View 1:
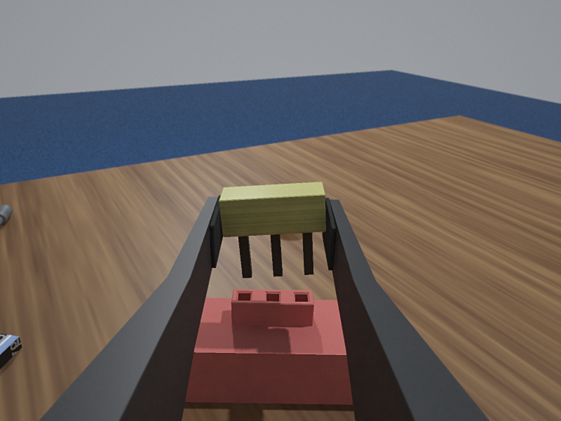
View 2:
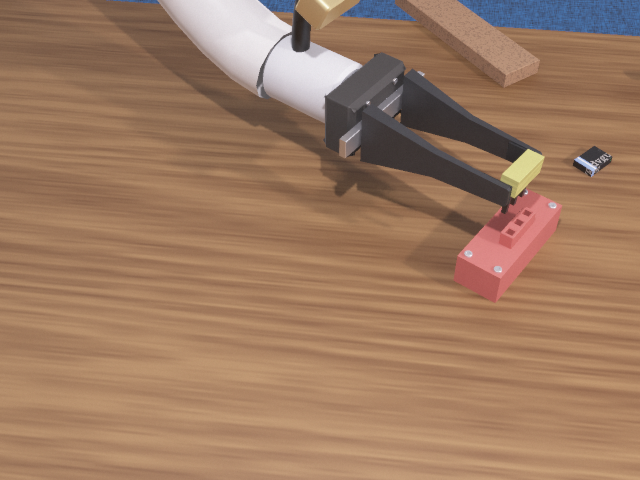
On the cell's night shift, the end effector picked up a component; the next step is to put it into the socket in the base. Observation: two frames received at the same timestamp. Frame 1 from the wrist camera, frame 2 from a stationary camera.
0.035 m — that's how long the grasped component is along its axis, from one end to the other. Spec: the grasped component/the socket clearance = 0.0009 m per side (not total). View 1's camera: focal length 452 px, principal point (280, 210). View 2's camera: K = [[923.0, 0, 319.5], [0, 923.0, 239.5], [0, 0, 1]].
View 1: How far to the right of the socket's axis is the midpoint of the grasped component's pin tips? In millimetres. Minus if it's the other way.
+1.9
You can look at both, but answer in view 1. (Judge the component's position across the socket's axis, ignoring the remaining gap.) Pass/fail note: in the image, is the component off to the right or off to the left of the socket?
Off to the right
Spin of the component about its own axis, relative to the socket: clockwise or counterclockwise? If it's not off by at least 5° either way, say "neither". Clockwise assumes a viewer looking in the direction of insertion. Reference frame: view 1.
neither
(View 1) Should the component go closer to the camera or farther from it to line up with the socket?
Farther
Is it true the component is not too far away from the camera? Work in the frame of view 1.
Yes
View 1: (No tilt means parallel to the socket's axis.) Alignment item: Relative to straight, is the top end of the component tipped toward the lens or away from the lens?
The top end is tipped 2° away from the lens.
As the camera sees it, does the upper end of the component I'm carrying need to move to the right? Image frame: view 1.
Yes
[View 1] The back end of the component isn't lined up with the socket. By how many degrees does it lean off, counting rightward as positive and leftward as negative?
-5°
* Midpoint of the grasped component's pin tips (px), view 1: (278, 274)
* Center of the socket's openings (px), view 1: (272, 296)
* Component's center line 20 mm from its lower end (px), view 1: (274, 228)
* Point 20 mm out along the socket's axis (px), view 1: (273, 255)
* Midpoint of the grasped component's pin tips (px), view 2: (512, 203)
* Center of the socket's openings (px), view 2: (518, 221)
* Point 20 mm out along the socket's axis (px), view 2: (523, 201)
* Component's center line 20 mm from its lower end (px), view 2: (518, 181)
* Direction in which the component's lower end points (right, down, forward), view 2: [-0.08, 0.72, 0.69]
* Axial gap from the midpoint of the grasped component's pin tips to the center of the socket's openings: 15.6 mm
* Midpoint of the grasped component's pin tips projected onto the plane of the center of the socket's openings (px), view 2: (509, 218)
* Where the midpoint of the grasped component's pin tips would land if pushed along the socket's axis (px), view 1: (277, 306)
